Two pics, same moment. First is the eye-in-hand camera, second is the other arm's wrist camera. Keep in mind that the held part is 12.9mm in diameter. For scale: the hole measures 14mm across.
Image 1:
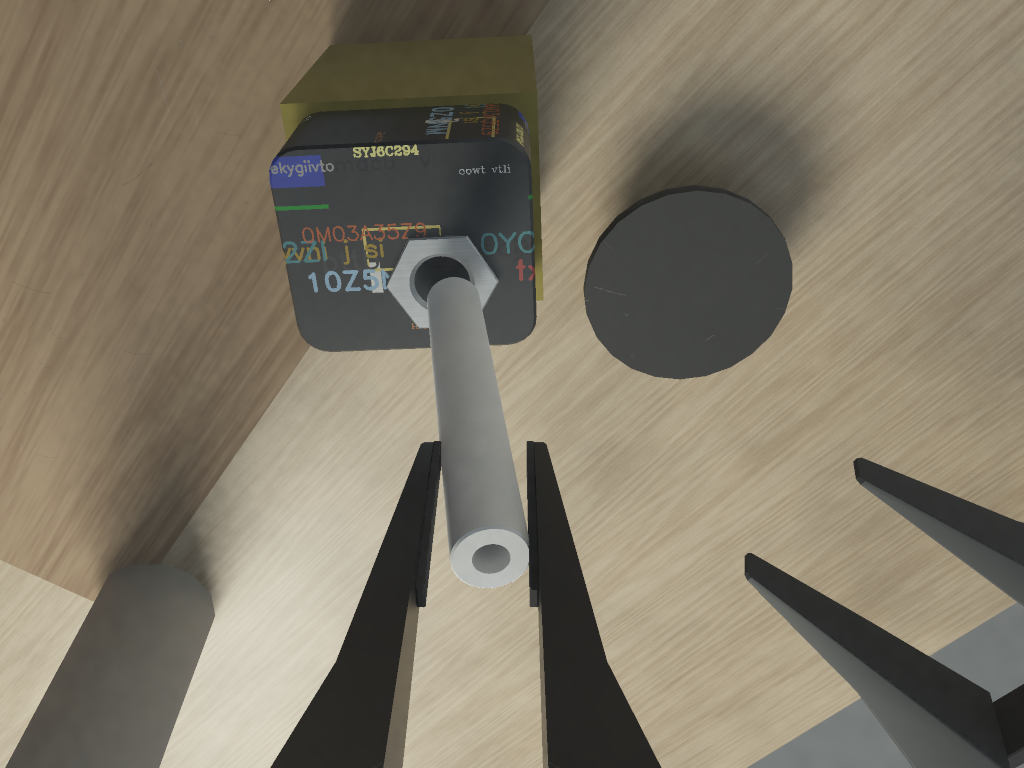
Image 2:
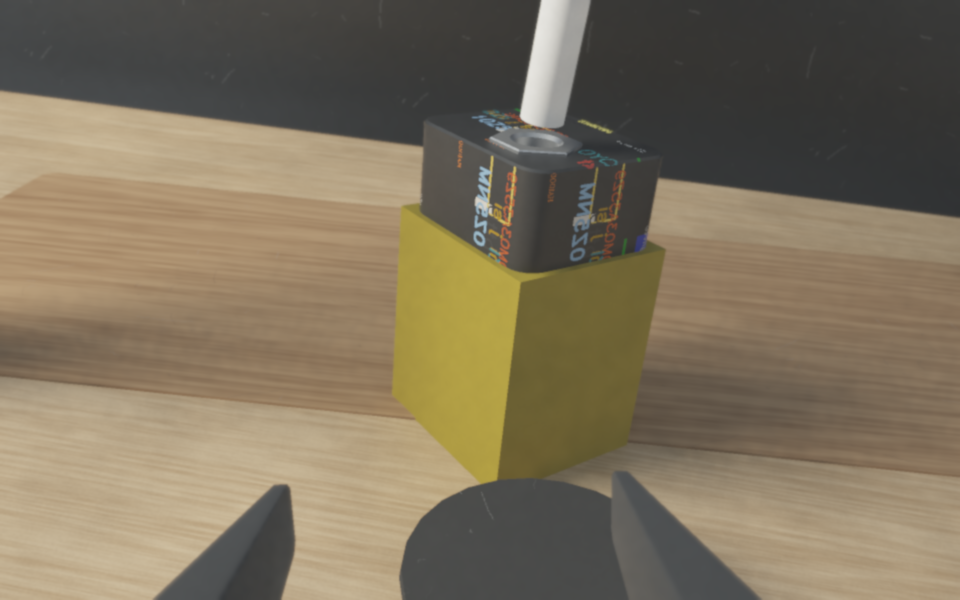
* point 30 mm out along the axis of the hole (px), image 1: (433, 342)
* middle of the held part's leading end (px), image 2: (542, 119)
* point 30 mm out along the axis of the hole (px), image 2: (548, 36)
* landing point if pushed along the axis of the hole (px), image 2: (539, 143)
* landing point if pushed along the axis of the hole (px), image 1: (455, 288)
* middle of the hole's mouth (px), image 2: (536, 139)
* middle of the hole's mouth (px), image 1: (442, 284)
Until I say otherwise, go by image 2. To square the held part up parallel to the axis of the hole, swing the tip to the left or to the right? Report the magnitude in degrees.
4.4° right
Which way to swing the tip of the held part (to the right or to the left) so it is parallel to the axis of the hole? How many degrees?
4.4° right
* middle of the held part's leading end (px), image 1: (453, 301)
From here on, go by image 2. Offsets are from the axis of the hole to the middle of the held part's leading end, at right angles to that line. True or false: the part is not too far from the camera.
True
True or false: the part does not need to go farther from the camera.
False
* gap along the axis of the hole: 7.0 mm
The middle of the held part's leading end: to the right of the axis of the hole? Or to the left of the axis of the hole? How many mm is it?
0.9 mm right
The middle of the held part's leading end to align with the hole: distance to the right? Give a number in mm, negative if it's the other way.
-0.9
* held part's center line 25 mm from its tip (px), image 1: (460, 351)
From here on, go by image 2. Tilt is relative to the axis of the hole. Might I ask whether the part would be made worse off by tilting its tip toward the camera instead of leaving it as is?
No
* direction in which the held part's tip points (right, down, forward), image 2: [-0.15, 0.84, 0.52]
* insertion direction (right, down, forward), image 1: [0.00, -0.52, 0.85]
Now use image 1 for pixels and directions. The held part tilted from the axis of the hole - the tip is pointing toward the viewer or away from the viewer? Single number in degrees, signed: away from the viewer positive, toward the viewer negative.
1.4
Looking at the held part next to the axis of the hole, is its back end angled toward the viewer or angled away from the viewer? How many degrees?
1.4° toward
